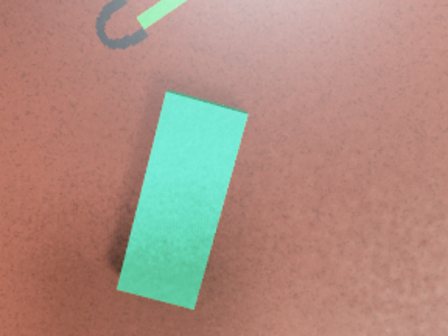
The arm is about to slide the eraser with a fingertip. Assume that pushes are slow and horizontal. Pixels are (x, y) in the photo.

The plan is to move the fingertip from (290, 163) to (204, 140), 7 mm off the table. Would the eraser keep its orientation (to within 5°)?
No.

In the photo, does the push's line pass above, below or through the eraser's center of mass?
Above it

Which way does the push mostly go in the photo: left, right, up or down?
left
